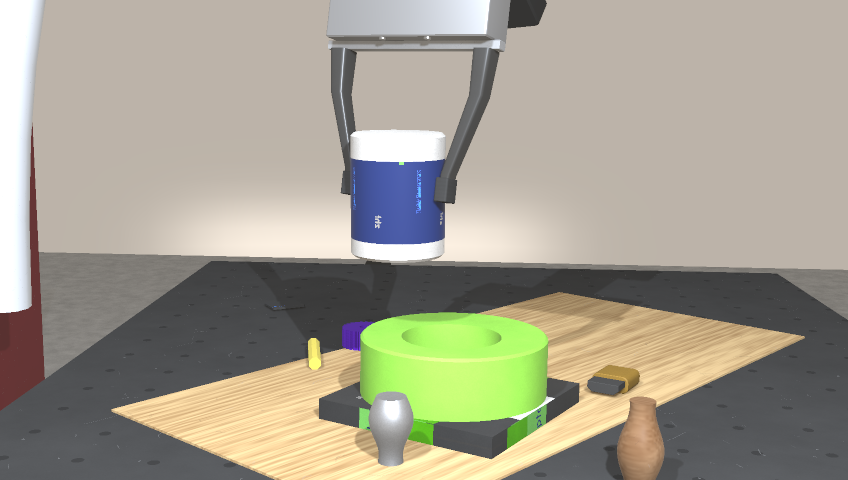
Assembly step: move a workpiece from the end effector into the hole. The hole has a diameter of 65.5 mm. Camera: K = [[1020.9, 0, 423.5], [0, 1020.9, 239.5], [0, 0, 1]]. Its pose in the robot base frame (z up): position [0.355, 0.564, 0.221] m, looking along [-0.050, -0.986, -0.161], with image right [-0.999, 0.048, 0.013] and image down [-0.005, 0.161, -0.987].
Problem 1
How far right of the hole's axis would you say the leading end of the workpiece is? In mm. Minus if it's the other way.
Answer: -36

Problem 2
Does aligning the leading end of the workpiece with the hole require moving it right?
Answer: Yes

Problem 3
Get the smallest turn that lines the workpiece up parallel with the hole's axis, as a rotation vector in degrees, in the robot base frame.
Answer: [1, 0, 0]

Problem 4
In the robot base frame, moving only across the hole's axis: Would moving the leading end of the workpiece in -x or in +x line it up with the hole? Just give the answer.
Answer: -x

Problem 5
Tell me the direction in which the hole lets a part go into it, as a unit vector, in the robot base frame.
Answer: [0.00, 0.00, -1.00]
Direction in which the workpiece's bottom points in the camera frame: [-0.01, 0.99, 0.17]

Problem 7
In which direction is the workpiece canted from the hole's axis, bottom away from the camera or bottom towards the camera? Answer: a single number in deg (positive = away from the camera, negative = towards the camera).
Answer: 1

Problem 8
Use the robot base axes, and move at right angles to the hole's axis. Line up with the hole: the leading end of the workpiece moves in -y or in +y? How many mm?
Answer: Hard to tell from this view: probably between 19 mm +y and 30 mm +y. I'd look again from closer, or from another side.

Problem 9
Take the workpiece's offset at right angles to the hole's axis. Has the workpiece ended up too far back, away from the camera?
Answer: Yes

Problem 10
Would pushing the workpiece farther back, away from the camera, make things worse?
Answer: Yes
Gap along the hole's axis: 49 mm
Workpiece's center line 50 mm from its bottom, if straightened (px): [398, 179]
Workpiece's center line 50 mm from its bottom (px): [398, 180]
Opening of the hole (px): [451, 336]

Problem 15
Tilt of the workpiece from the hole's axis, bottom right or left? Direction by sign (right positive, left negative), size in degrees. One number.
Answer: 0

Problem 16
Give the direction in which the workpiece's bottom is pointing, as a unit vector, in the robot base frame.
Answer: [-0.01, -0.01, -1.00]
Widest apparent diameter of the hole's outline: 100 px
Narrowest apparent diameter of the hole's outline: 25 px
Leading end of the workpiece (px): [397, 254]
